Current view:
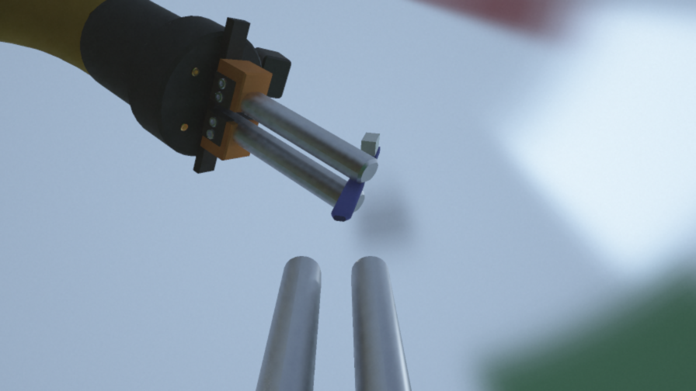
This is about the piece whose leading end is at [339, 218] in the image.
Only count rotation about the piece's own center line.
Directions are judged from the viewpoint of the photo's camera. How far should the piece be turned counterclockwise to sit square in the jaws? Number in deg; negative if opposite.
-17

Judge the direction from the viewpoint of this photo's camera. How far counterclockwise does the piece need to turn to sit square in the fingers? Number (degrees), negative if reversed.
-17

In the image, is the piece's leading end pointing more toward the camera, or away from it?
toward
